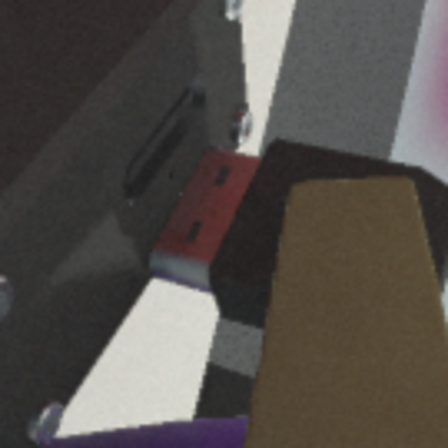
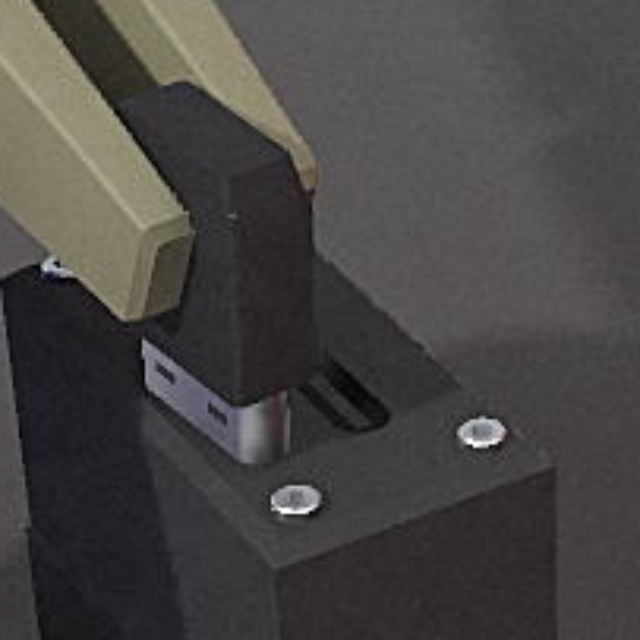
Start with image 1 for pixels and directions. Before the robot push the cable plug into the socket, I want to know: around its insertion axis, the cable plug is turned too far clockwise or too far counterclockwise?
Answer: Too far counterclockwise
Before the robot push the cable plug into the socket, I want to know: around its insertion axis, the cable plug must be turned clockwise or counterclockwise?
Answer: Clockwise
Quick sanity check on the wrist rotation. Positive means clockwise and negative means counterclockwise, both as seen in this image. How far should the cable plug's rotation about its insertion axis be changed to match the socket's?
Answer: 7.3°
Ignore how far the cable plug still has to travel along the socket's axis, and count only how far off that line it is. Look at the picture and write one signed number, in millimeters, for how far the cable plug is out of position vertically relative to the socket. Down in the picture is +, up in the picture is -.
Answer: +8 mm
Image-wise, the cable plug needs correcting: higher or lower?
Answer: Higher
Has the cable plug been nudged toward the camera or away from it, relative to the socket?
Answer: Away from it
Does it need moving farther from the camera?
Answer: No.
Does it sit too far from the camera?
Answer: Yes.
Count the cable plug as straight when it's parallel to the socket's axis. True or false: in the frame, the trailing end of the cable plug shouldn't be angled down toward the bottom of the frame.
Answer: False
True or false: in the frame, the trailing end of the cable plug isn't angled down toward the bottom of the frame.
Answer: True
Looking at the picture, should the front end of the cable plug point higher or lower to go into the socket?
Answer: higher
